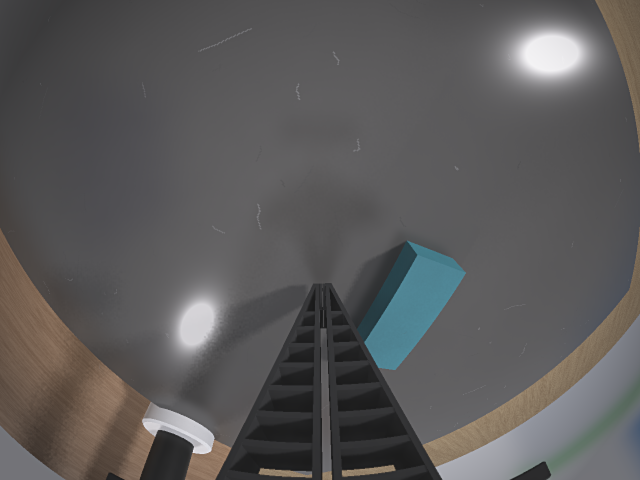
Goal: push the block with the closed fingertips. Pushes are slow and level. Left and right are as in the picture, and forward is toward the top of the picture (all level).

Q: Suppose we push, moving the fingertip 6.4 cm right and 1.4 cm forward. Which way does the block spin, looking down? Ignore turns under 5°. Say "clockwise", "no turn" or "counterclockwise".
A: clockwise
